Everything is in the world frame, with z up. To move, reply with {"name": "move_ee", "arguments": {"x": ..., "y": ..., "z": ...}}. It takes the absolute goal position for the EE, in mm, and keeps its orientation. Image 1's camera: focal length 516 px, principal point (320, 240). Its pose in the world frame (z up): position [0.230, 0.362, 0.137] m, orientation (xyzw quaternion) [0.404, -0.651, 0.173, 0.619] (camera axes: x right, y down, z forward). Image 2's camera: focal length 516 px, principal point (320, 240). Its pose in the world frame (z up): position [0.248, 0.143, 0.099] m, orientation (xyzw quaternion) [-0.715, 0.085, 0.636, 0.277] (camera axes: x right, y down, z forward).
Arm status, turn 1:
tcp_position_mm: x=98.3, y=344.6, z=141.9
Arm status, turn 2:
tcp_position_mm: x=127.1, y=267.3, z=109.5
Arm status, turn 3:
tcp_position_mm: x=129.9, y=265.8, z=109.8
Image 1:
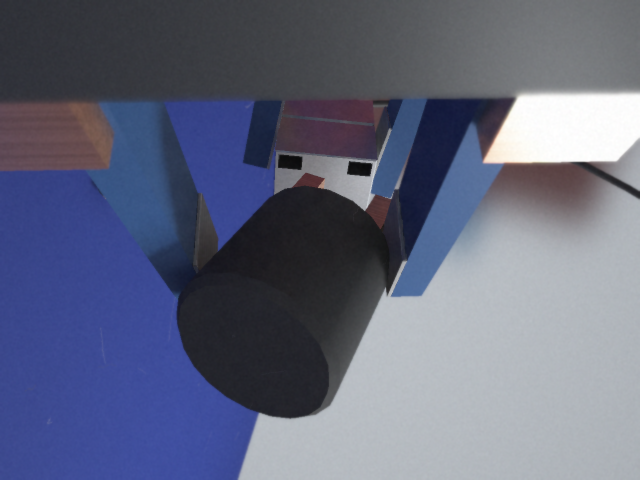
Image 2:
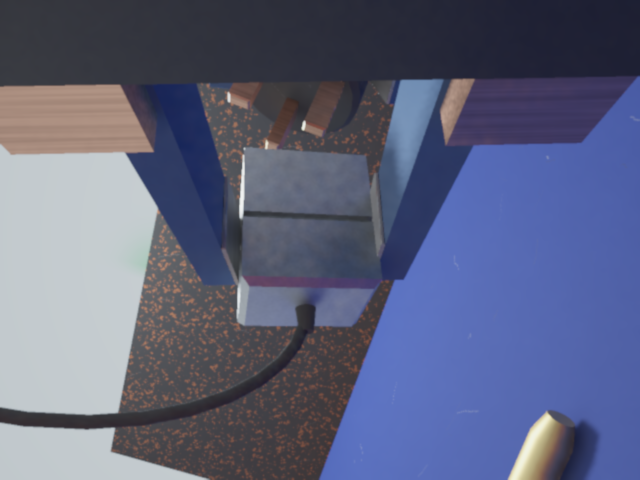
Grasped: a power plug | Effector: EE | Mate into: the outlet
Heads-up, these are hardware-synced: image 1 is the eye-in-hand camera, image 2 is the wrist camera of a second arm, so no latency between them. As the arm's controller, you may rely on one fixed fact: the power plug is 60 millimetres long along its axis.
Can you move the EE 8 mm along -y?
{"name": "move_ee", "arguments": {"x": 129.9, "y": 257.8, "z": 109.8}}

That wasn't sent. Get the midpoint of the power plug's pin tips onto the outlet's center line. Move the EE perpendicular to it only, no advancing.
{"name": "move_ee", "arguments": {"x": 128.4, "y": 267.8, "z": 102.8}}
